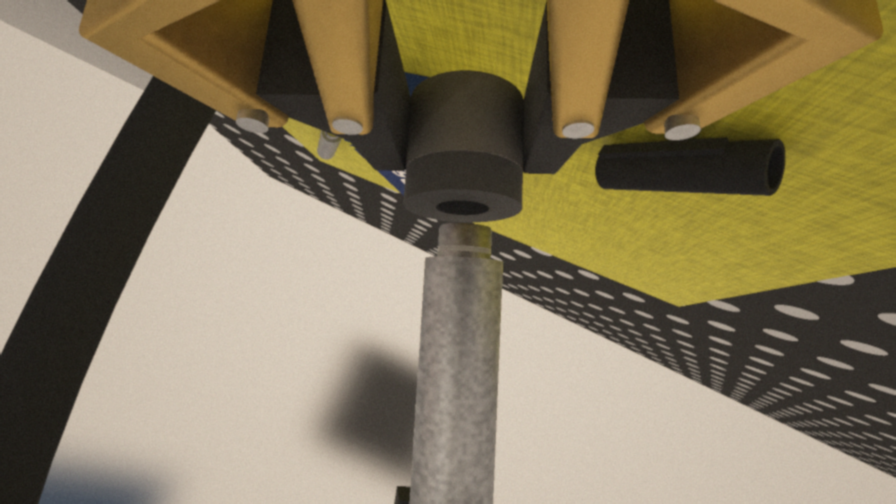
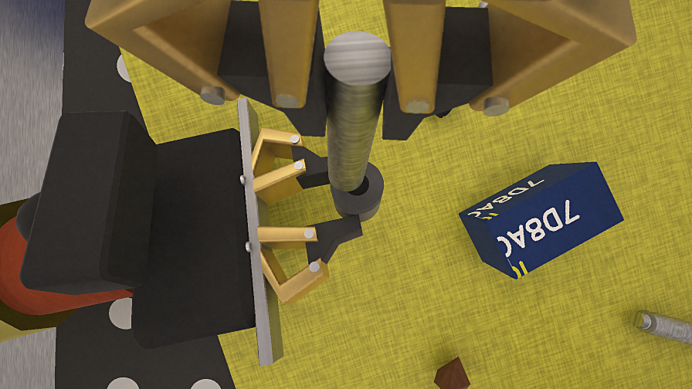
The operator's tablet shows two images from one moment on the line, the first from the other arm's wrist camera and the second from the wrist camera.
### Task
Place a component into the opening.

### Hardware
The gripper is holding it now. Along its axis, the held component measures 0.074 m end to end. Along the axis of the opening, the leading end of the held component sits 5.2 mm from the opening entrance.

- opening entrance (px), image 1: (462, 208)
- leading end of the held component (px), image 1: (465, 227)
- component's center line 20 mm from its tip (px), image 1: (460, 330)
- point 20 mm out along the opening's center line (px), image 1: (458, 304)
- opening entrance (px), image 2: (356, 184)
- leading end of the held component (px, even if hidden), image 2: (345, 180)
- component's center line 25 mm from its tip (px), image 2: (348, 155)
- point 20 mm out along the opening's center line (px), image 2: (356, 166)
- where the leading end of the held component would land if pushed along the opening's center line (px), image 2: (346, 184)
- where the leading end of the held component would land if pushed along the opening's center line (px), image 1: (466, 201)
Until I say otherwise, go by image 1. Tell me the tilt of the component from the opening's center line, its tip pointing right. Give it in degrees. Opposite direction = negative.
1
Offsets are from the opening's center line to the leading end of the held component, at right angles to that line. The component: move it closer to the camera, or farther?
Farther
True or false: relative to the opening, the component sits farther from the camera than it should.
False
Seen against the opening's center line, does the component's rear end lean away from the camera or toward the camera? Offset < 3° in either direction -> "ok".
away
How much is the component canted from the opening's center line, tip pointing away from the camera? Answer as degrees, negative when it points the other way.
-4
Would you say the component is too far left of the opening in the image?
No
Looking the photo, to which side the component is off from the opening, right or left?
Right
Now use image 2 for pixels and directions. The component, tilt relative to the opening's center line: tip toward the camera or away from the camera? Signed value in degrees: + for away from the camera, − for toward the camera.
0
